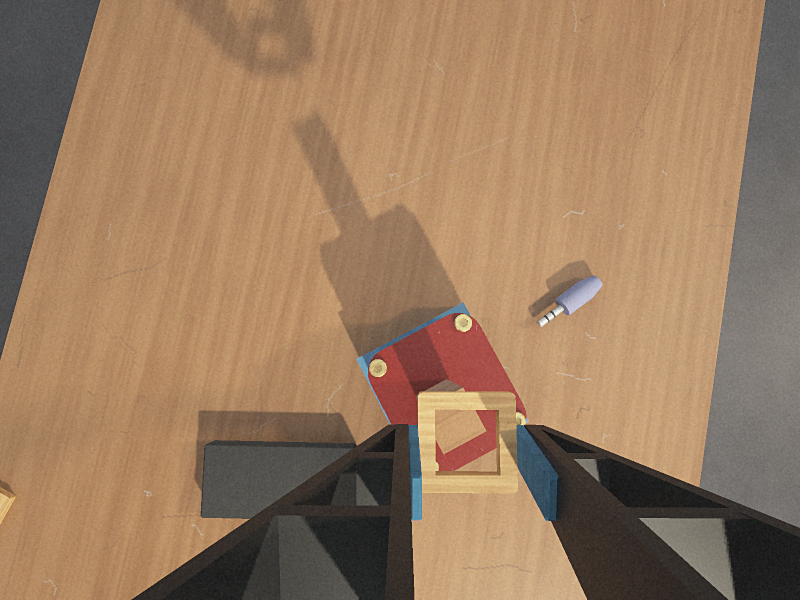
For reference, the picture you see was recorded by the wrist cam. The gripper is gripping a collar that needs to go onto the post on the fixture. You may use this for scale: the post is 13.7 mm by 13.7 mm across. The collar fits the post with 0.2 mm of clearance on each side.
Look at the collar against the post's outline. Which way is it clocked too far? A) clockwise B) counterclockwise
A
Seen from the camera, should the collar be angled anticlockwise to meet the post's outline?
Yes
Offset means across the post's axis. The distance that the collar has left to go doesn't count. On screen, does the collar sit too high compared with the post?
No
